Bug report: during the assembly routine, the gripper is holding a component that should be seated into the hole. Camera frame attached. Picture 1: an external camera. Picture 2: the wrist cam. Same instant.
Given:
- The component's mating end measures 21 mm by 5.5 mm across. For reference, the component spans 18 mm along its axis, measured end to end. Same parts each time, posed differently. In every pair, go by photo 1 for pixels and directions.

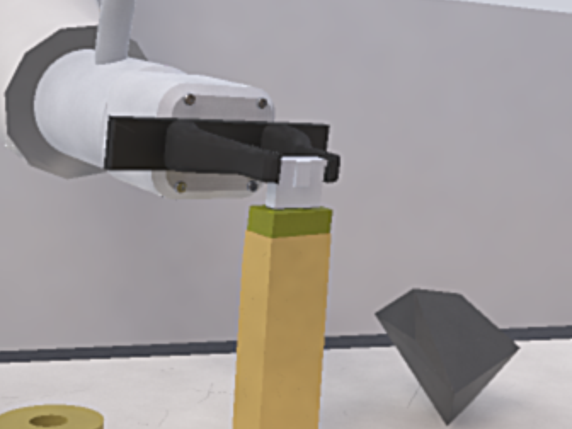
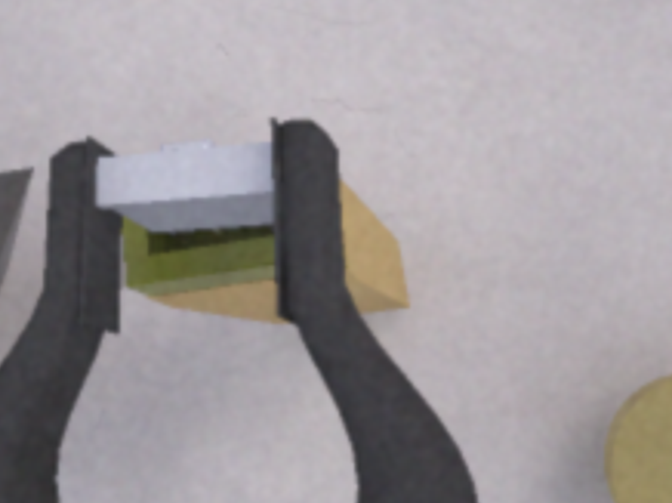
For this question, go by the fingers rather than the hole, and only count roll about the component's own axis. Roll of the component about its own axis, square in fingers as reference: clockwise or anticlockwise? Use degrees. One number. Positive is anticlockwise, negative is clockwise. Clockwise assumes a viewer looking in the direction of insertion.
0.0
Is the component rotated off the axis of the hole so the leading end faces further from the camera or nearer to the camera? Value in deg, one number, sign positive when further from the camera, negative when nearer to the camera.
0.0
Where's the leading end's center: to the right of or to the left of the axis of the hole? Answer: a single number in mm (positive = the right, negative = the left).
0
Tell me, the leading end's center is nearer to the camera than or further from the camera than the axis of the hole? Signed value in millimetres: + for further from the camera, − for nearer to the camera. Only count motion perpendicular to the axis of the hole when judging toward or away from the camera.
-2
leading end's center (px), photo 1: (292, 206)

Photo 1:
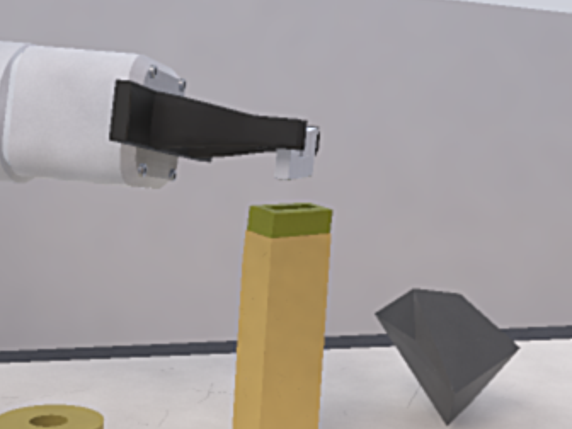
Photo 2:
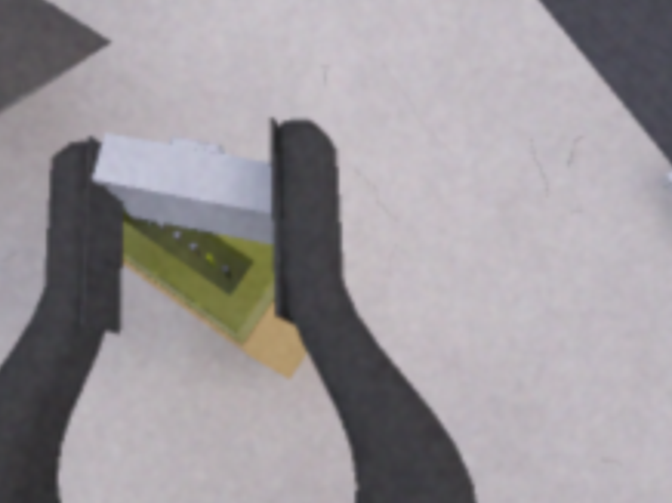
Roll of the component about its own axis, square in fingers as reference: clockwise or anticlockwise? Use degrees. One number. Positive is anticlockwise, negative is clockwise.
-13.0
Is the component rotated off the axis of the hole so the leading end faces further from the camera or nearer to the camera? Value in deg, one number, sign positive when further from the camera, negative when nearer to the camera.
-1.6
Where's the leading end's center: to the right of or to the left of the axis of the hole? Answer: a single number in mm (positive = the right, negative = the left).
-1
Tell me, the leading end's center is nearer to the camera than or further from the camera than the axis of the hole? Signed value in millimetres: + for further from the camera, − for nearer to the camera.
-5
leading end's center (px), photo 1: (293, 177)

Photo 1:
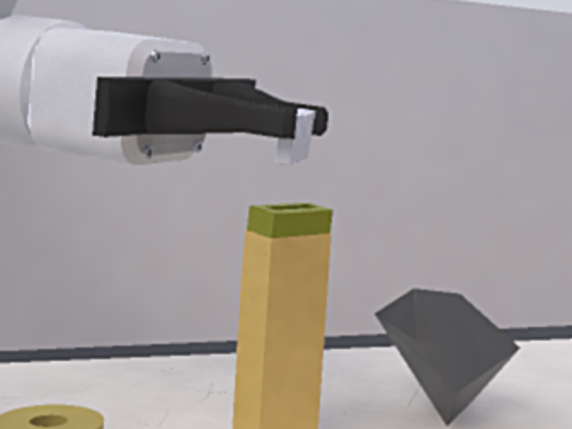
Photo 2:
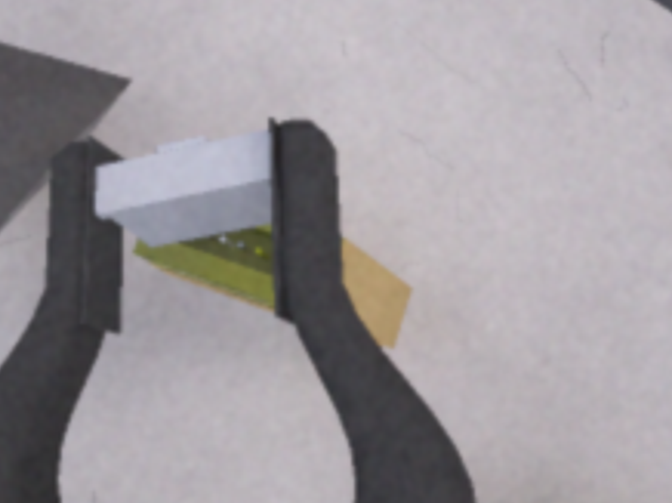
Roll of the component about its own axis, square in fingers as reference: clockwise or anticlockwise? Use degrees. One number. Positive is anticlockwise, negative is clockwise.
7.7
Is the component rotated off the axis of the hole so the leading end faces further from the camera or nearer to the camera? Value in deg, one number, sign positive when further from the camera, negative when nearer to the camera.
1.9
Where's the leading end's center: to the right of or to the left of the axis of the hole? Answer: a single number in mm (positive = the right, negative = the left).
-2
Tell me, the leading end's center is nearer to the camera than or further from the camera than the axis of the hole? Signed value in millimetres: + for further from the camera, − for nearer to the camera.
-4
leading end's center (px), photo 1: (291, 160)

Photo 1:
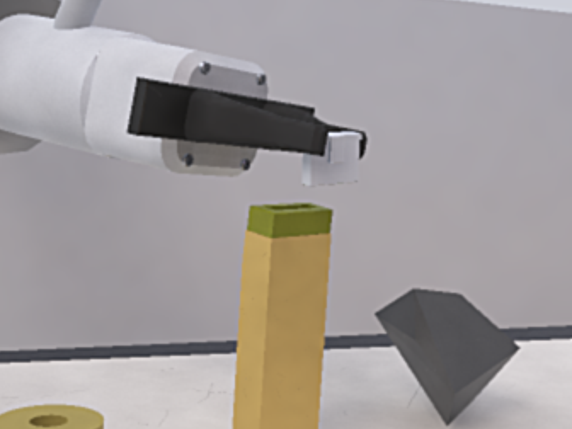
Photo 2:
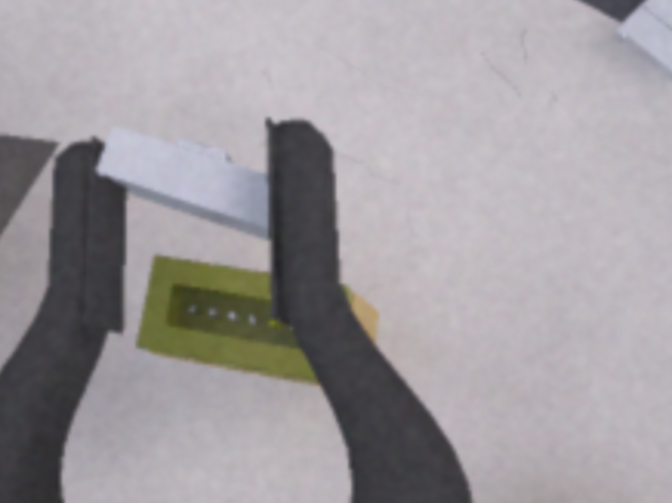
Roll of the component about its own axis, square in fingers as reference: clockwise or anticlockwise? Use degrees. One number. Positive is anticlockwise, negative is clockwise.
-21.0
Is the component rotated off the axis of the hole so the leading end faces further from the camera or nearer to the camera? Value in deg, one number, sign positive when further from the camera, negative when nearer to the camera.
1.1
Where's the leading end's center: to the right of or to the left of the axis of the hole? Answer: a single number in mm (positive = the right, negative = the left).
13
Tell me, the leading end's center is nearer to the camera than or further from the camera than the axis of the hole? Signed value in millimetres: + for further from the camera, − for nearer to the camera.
-7
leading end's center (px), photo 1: (330, 183)

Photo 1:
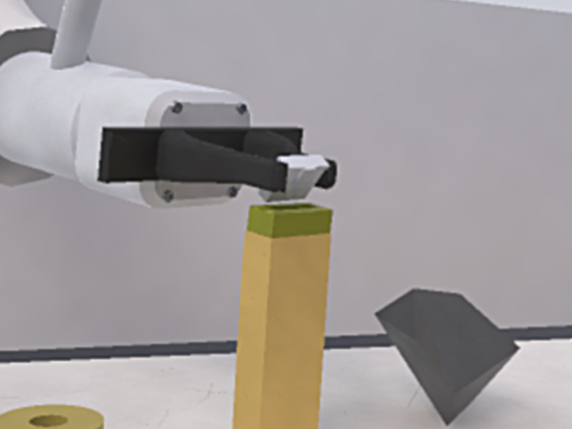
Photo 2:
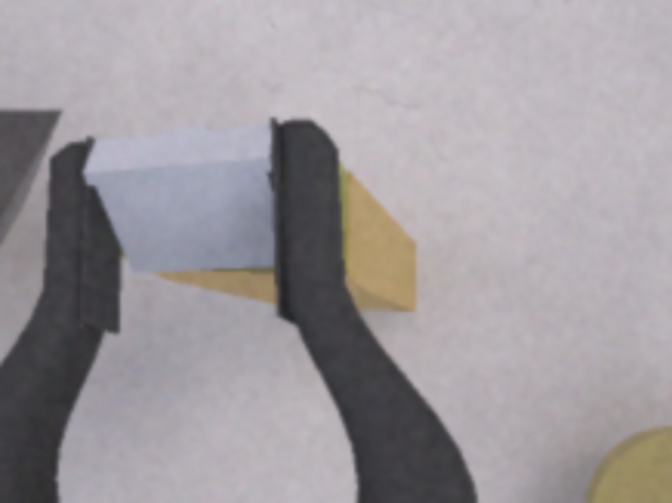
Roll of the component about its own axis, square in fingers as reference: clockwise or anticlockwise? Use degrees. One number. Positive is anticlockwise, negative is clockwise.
0.2
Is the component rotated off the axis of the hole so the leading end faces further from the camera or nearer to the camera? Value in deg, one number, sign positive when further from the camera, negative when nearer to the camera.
24.3
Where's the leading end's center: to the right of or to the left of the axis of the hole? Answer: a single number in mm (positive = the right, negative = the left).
-4
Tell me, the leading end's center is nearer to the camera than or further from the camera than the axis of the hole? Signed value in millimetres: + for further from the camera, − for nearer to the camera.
5
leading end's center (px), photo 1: (281, 196)

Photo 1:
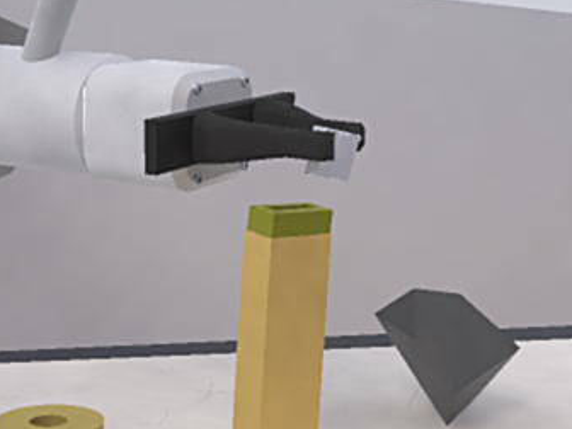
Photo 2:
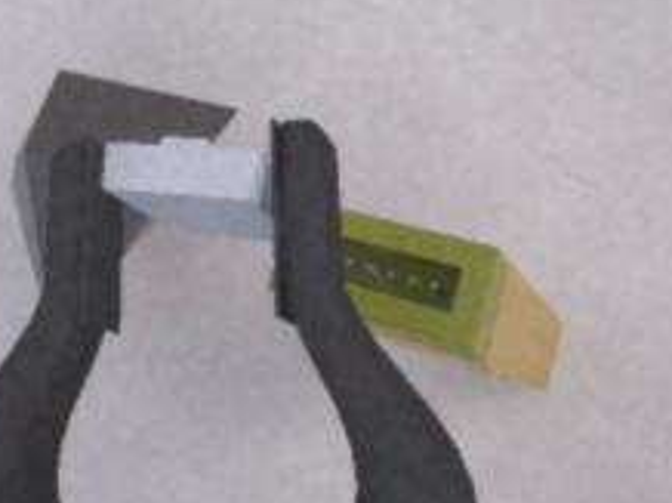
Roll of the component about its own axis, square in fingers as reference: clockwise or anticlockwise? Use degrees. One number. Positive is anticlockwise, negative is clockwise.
-13.5
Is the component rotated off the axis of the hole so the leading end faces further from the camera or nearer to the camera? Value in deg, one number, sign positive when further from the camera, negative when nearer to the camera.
-4.3
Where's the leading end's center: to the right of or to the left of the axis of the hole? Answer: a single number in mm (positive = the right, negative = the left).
12
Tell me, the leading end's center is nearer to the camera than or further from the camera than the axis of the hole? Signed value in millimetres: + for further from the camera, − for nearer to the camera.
11
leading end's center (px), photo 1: (326, 177)
